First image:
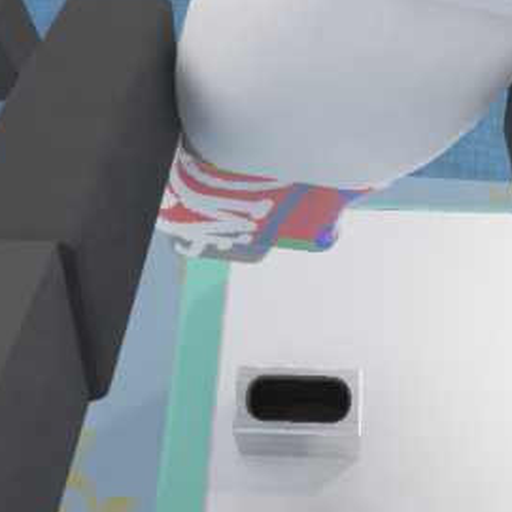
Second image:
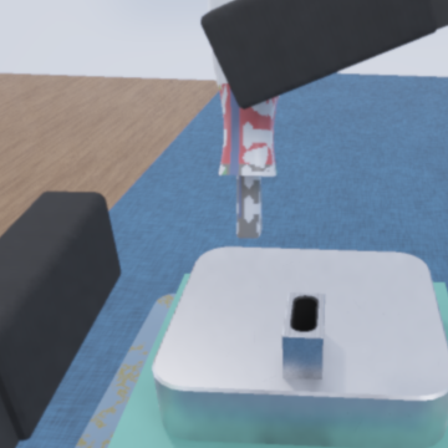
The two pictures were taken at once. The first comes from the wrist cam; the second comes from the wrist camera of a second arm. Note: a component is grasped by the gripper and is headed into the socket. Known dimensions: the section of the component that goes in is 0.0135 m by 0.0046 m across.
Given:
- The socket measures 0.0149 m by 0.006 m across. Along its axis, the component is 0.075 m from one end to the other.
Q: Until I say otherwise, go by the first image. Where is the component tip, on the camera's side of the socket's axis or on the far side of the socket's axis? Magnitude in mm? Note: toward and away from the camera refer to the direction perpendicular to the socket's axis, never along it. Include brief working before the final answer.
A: The first image: tip at (216,244), socket at (298,398)
The second image: tip at (249,234), socket at (304,312)
Let g be the gap along the axis, d the offset away from the first image's camera, and s the offset to the right in the first image
s ≈ -7.5 mm
In the first image it looks 20.5 mm out along the axis: 0.29 g + 0.95 d + 0.09 s = 20.5
In the second image it looks 16.8 mm out along the axis: 0.81 g - 0.11 d + 0.58 s = 16.8
Solving: g = 28.0 mm, d = 13.7 mm
Final answer: Far side, 13.7 mm

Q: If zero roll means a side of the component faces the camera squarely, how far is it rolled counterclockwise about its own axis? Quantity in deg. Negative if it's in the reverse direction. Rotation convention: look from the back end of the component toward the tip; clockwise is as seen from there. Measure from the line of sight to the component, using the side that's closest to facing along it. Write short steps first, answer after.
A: Across its tip, its midline runs from (168,238) to (263,250)
Square to the camera, that would run from (176,217) to (257,271)
So it's rolled about 29° counterclockwise
Final answer: 29

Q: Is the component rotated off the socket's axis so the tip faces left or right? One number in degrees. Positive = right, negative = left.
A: -21

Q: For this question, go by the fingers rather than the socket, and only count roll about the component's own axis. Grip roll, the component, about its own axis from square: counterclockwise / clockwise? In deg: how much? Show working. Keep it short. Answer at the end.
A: Across its tip, its midline runs from (168,238) to (263,250)
Square in the fingers, that would run from (169,235) to (263,253)
So it's rolled about 4° counterclockwise
Final answer: Counterclockwise, 4°

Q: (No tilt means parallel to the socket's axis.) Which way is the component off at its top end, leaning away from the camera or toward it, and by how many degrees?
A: Toward the camera, 5°

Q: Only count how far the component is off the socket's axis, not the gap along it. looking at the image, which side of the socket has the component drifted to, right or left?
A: left

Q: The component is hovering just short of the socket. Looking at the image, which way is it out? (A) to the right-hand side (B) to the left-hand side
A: B

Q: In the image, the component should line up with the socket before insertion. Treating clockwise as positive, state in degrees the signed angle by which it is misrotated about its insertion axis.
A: -4°

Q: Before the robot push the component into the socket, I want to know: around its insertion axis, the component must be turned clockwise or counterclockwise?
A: Clockwise
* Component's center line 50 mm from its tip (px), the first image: (366,20)
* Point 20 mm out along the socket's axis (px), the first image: (293,352)
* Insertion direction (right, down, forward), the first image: [0.01, 0.57, 0.82]
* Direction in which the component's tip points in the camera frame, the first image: [-0.36, 0.52, 0.77]
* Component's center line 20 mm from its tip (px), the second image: (250,140)
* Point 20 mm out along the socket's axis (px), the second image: (305,245)
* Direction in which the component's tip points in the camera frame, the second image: [-0.02, 0.99, 0.17]
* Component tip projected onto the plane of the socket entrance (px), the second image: (255,336)
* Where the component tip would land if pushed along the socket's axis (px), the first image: (235,322)
